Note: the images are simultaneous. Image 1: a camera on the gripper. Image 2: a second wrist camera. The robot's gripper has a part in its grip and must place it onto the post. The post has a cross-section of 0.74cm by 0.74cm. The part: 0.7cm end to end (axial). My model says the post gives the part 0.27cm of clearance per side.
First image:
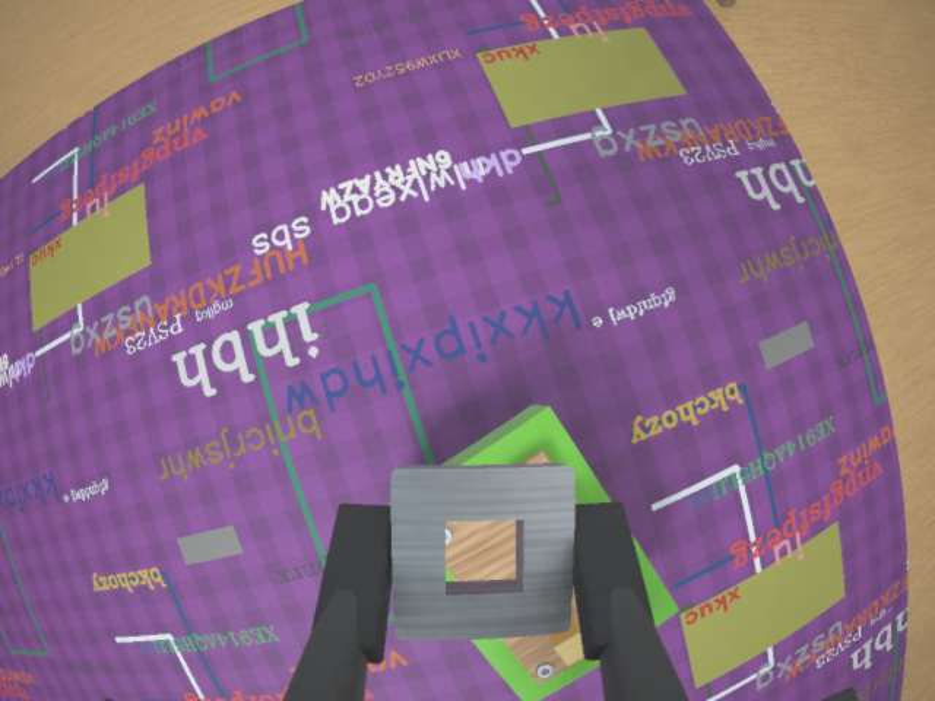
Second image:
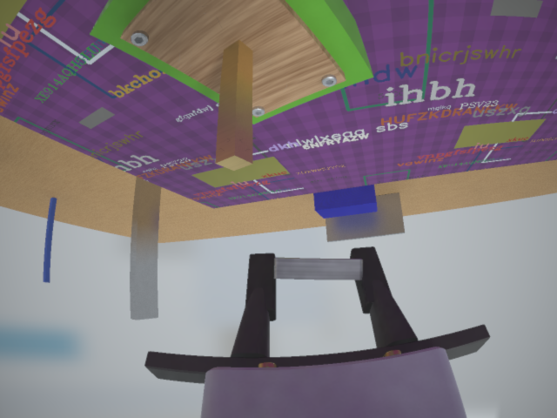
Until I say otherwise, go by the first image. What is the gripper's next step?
Swing the part's tail end 5° left, pivoting on its leading end. Twist it 33° counterclockwise, as seen from its tail end. Shift the part 11.7 mm right and 42.8 mm to the far side. Then push it straight on.
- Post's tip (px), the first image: [573, 649]
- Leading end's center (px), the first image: [480, 547]
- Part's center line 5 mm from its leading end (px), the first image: [483, 554]
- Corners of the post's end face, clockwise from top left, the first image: [553, 648], [579, 632], [592, 651], [568, 666]
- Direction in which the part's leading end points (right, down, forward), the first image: [-0.08, 0.15, 0.98]
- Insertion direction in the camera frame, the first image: [0.00, 0.11, 0.99]
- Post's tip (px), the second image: [234, 163]
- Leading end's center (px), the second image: [315, 259]
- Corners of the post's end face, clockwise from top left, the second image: [215, 163], [234, 155], [252, 163], [233, 170]
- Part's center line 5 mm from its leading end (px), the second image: [315, 272]
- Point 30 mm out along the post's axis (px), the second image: [235, 274]
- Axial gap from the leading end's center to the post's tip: 24.6 mm
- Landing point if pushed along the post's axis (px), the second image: [311, 197]
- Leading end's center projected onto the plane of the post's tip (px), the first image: [477, 514]

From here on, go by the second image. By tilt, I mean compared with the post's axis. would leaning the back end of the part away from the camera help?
no
